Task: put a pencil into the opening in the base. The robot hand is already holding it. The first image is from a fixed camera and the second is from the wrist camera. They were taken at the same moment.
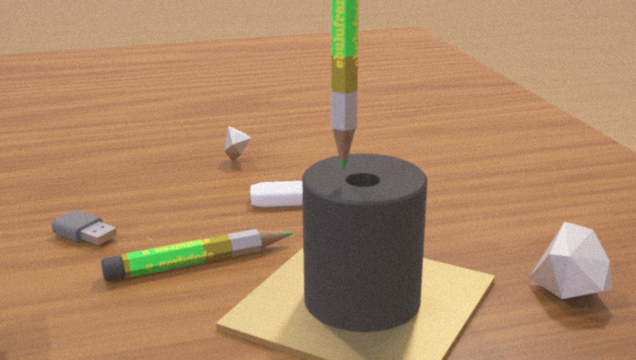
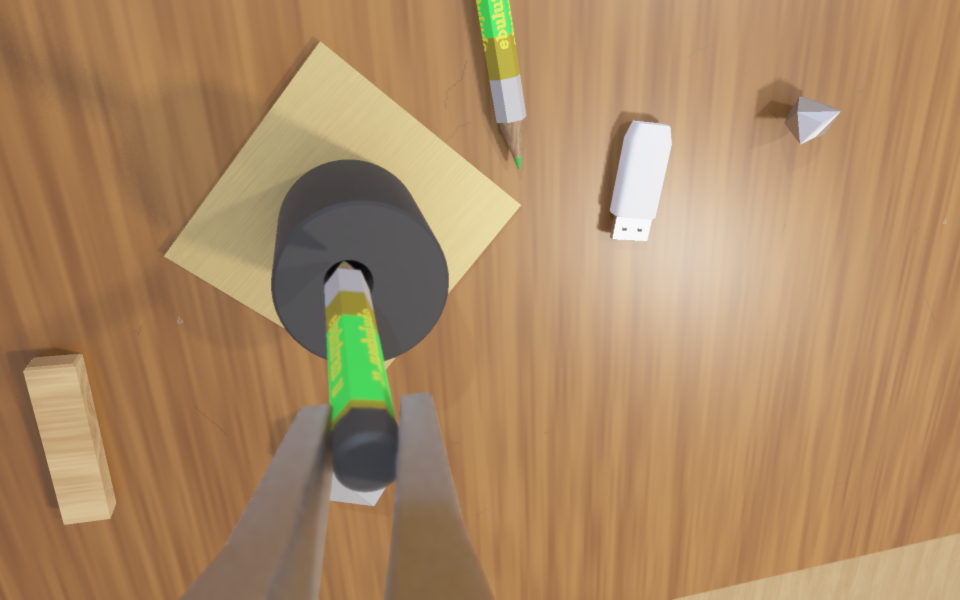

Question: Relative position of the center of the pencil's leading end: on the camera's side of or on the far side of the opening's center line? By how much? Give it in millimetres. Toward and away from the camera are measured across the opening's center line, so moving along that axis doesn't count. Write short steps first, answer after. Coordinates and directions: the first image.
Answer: The first image: leading end at (343, 169), opening at (362, 179)
The second image: leading end at (343, 263), opening at (348, 283)
Let g be the gap along the axis, d the offset away from the first image's camera, and s the offset to the right in the first image
s ≈ -7.3 mm
In the first image it looks 3.9 mm out along the axis: 0.92 g + 0.4 d + 0.01 s = 3.9
In the second image it looks -0.4 mm across the axis (right is positive): 0.94 d - 0.33 s = -0.4
Solving: g = 5.6 mm, d = -3.0 mm
Answer: 3.0 mm to the camera's side

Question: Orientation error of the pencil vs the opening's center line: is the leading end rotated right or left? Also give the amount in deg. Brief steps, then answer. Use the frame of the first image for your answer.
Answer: Leading end at (343, 169)
50 mm back along its center line: (344, 36)
If it were straight, that would be at (344, 35)
The difference has a component of 0.5 px right
At about 2.9 px/mm, that's 0.5 / 2.9 = 0.2 mm
Its back end leans asin(0.2 / 50) = 0° that way
Answer: 0°

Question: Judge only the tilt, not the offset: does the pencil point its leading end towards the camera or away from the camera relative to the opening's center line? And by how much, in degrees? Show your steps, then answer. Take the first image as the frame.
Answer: If it were straight, the pencil would be seen about 67° from end-on
It's seen about 66° from end-on
Its back end leans 67 - 66 = 1° towards the camera, so its leading end points away from the camera
Answer: 1° away
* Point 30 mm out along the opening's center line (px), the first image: (364, 104)
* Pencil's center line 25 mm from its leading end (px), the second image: (348, 300)
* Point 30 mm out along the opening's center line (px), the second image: (356, 329)
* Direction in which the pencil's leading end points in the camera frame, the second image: [-0.22, -0.38, 0.90]
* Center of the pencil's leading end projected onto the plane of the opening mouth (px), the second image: (342, 256)
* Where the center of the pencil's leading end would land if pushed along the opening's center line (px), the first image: (343, 182)
